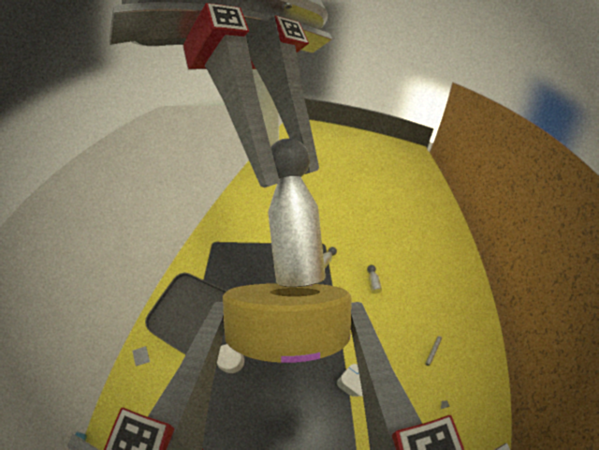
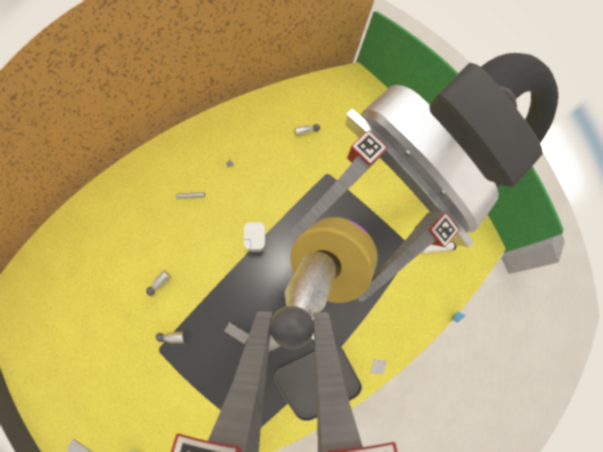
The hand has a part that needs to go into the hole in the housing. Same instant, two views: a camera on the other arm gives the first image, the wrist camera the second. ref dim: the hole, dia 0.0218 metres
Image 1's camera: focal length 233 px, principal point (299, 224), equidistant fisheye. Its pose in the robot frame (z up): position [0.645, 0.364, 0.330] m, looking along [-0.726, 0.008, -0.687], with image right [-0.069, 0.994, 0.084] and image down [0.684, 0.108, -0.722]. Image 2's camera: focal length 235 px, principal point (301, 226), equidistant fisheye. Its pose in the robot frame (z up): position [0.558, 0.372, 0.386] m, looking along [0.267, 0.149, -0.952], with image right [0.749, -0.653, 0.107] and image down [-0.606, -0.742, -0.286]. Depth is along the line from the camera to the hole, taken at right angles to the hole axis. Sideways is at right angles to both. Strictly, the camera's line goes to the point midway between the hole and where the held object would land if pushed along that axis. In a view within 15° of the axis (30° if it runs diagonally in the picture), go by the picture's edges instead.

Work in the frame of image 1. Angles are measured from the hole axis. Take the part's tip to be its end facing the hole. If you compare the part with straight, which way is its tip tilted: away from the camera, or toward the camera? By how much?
Away from the camera, 7.3 degrees
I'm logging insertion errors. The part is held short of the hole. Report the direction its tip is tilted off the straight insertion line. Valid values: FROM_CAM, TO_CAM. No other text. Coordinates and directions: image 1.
FROM_CAM
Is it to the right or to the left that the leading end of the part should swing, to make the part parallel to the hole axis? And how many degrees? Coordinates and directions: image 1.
left, 5.9 deg
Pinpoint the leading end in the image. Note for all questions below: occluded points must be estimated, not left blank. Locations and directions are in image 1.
(300, 280)
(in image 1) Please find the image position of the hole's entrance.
(295, 291)
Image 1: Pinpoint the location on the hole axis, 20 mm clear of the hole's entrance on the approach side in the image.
(294, 246)
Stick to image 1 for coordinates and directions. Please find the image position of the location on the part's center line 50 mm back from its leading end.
(288, 166)
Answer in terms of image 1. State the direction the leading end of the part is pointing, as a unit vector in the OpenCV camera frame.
[0.11, 0.99, 0.02]
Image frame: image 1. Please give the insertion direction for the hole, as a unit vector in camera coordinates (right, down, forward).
[0.01, 0.99, -0.11]
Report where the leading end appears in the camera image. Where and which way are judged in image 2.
(318, 267)
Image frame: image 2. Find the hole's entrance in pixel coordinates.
(325, 265)
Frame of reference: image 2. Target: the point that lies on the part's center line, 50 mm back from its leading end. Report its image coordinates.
(293, 323)
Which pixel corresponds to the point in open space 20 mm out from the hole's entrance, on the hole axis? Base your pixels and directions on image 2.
(312, 282)
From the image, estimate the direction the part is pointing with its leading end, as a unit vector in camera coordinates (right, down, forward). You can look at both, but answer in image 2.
[0.27, -0.35, 0.89]
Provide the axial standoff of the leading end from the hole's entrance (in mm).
5 mm
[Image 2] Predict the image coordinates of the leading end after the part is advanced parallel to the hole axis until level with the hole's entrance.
(321, 263)
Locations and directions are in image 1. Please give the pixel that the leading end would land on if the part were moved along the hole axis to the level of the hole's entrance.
(301, 291)
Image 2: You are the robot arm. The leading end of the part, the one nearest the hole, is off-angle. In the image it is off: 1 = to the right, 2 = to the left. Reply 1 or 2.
2
